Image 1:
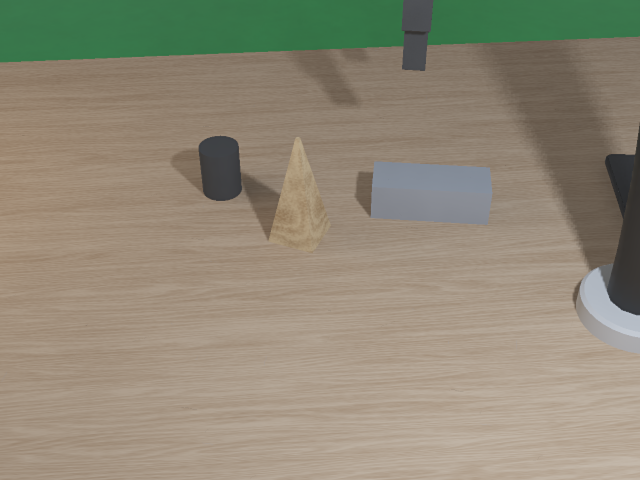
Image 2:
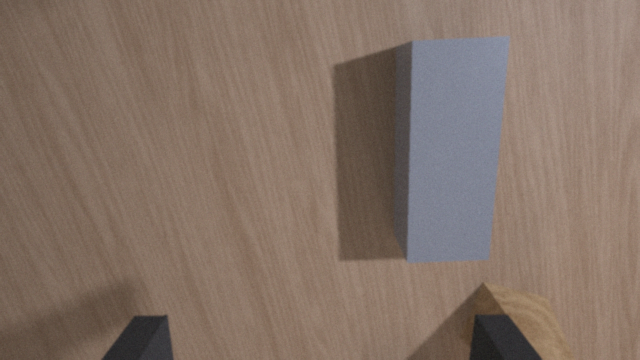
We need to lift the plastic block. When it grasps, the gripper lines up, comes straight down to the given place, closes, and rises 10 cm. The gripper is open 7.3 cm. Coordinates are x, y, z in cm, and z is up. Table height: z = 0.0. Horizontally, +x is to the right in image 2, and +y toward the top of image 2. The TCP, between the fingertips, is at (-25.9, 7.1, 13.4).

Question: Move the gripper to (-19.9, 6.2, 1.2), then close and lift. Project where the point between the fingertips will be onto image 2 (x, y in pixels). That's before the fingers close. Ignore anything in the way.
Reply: (427, 207)

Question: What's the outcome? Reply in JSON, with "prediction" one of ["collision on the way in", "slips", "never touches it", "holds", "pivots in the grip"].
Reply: {"prediction": "holds"}
